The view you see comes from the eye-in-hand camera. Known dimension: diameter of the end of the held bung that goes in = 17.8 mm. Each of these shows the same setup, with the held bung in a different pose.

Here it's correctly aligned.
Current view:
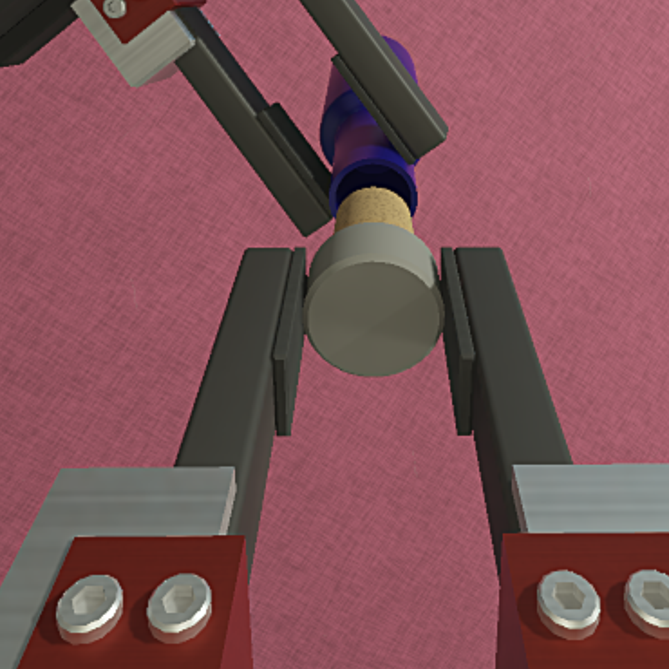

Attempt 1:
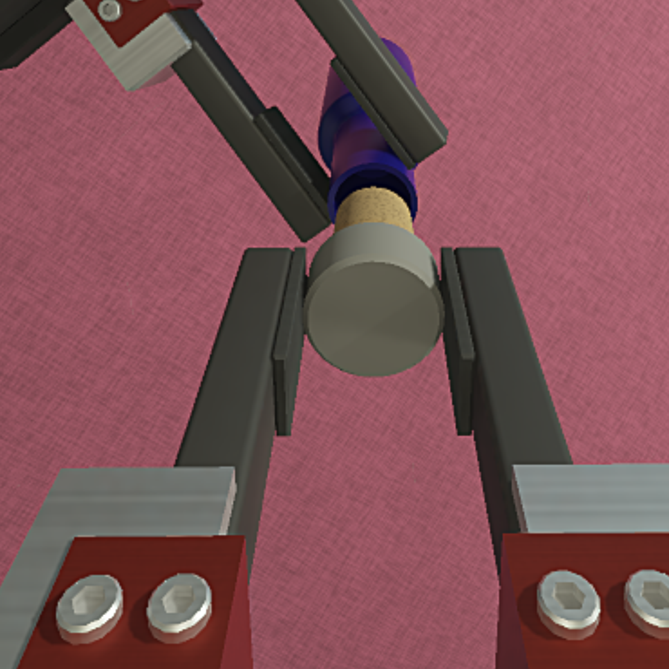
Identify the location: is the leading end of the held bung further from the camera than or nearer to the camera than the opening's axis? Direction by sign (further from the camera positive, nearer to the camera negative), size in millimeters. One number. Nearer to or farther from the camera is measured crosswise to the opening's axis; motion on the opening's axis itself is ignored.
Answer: -0.1
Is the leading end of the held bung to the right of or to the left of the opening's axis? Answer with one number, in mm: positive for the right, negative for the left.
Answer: 0.1
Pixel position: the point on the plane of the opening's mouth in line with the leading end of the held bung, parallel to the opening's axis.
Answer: (373, 204)

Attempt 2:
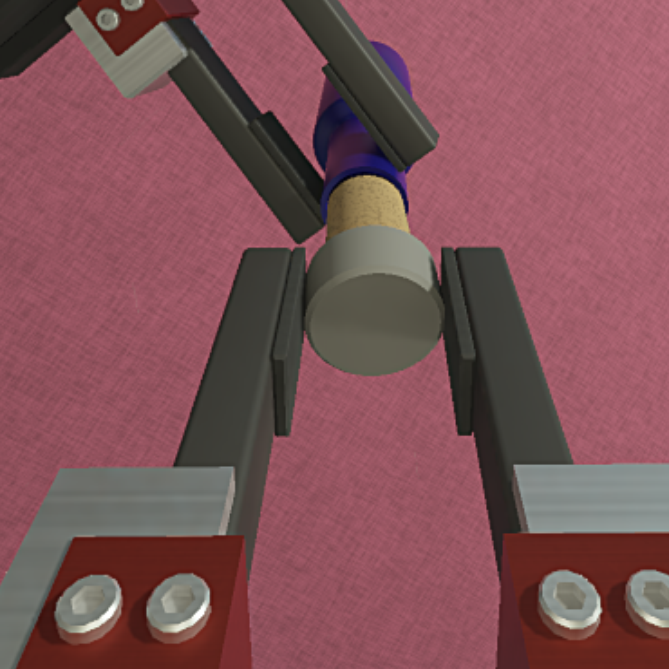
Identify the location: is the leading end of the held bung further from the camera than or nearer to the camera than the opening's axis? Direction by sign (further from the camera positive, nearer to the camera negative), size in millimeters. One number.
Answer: -6.1
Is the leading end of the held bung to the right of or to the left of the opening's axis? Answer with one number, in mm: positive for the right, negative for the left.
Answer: 0.2
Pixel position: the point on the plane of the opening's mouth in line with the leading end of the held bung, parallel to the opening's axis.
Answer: (365, 183)

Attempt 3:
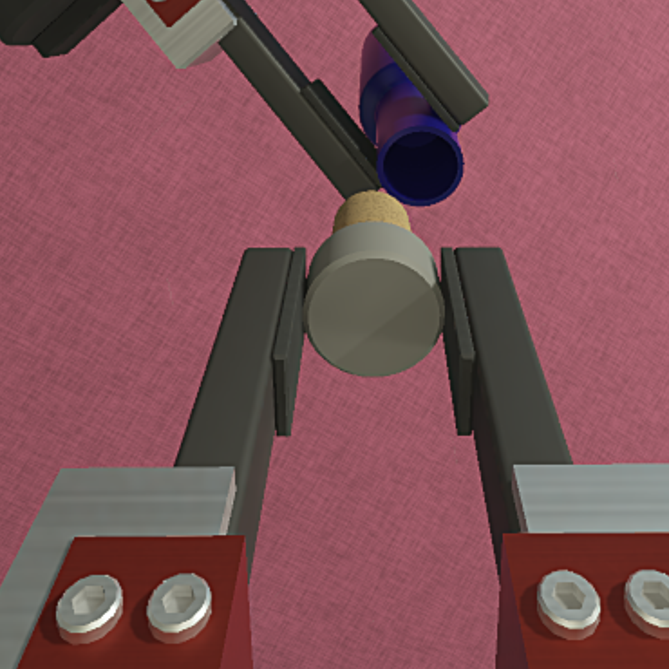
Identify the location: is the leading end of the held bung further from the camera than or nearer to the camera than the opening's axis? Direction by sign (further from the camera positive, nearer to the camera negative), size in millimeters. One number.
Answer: 6.2
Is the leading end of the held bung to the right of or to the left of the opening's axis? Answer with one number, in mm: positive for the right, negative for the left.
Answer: -12.3
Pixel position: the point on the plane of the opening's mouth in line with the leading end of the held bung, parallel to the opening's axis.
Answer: (371, 194)

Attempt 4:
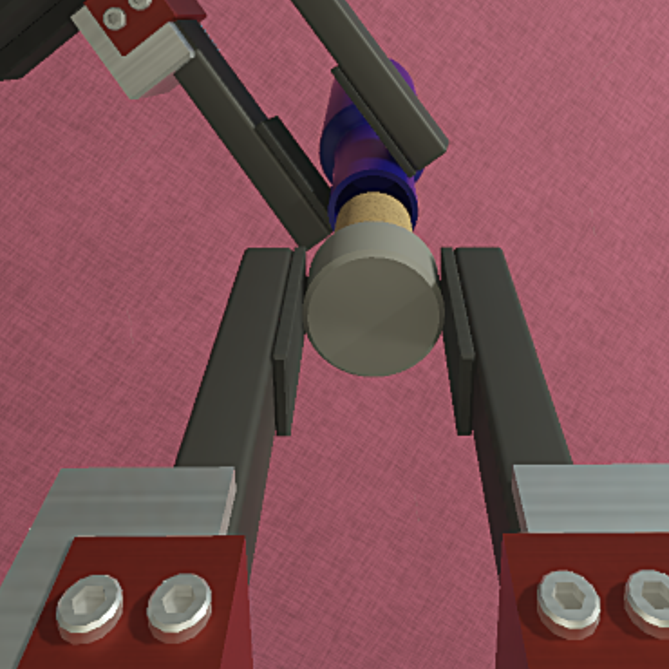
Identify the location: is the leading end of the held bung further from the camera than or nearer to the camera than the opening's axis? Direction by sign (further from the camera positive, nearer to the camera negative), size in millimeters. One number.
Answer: 0.0
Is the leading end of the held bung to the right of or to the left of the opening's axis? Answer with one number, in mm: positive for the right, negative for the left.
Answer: 0.0
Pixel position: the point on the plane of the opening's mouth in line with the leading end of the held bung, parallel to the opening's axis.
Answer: (373, 212)

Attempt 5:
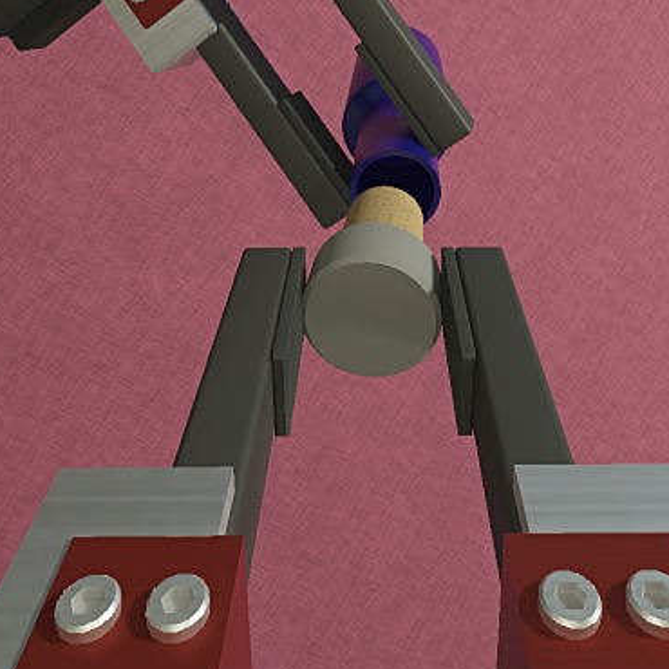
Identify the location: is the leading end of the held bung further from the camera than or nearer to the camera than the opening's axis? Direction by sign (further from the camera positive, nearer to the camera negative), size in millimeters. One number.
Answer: 3.3
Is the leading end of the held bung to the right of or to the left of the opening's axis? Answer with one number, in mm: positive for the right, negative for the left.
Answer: -2.1
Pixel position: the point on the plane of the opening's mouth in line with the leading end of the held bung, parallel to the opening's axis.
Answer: (386, 204)

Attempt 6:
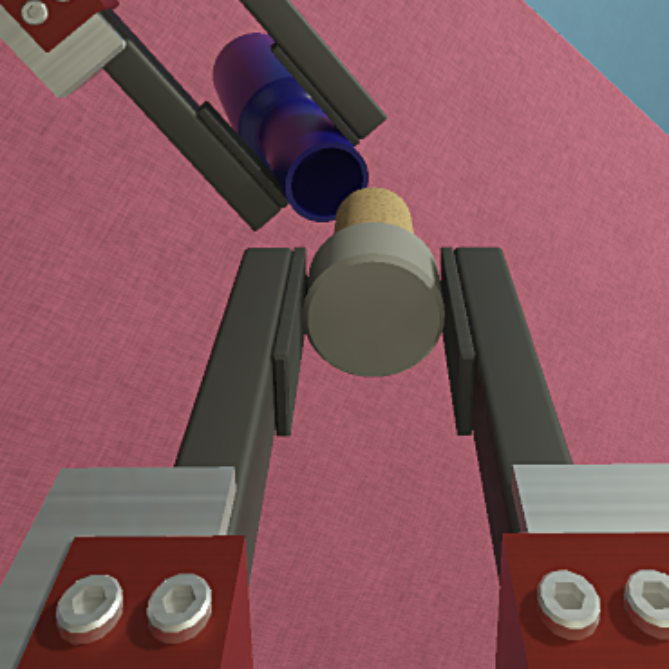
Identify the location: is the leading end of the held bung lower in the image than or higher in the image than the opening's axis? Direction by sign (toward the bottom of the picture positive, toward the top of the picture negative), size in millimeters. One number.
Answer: 1.6
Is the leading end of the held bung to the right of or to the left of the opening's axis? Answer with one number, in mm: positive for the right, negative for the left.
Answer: 4.9
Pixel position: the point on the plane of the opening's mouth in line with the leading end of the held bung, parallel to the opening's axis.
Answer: (347, 186)

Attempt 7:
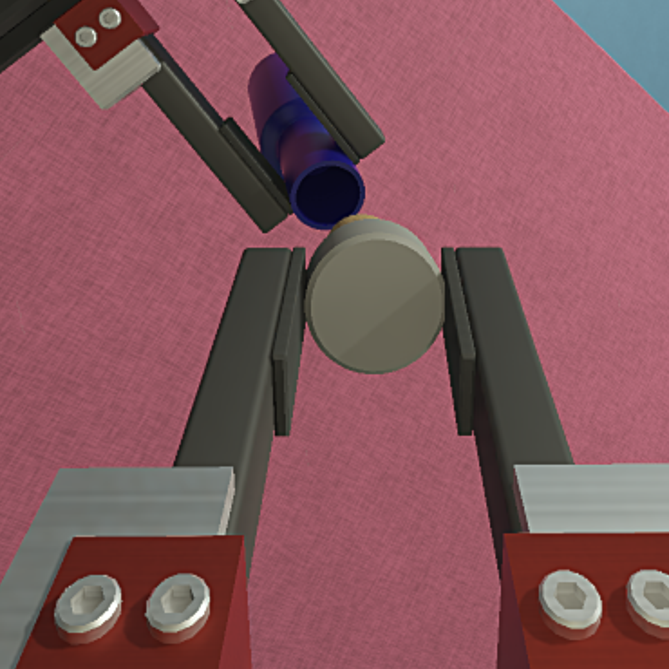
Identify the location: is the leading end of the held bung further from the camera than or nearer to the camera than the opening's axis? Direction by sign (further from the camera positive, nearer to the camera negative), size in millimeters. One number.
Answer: -5.4
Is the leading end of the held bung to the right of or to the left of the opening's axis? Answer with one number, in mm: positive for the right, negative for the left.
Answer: 2.4
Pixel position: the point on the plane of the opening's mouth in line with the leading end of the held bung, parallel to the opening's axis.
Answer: (329, 176)
